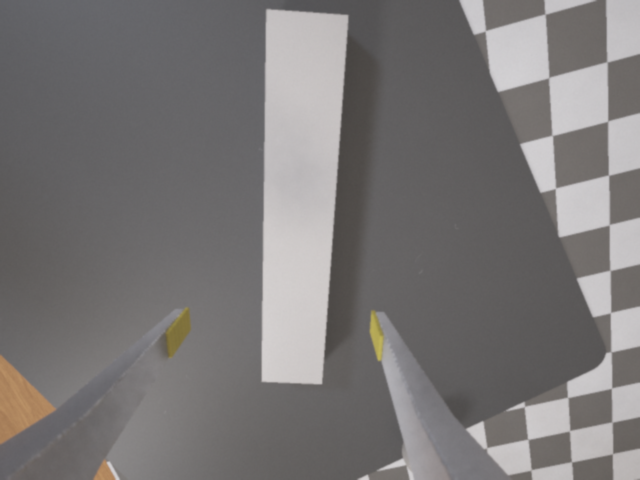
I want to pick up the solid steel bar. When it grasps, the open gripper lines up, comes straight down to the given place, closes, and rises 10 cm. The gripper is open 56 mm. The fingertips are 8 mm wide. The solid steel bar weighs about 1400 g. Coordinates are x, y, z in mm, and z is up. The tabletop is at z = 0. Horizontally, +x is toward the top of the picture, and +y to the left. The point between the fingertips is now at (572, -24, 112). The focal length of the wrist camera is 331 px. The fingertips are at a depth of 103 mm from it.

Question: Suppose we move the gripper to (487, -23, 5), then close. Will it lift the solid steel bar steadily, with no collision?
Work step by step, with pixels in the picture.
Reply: Open fingertips: (259, 349) and (340, 351)
Their height above the table: 5 mm
Way in: clear.
The fingers overlap it by 16 mm from their tips.
Width at the pads: 39 mm
Once gripped, the pads press on it head-on.
Weight: about 1400 g
Center of mass: (299, 222), 92 mm horizontally from the middle of where it's gripped
That's more twist than the pads can resist.
Answer: No.

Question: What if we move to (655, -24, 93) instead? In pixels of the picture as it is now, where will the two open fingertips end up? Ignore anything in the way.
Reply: (183, 34) and (372, 39)

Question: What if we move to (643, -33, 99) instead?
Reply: (212, 71) and (405, 77)

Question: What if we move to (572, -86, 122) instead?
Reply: (398, 336) and (595, 339)

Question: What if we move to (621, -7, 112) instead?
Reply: (106, 151) and (315, 156)
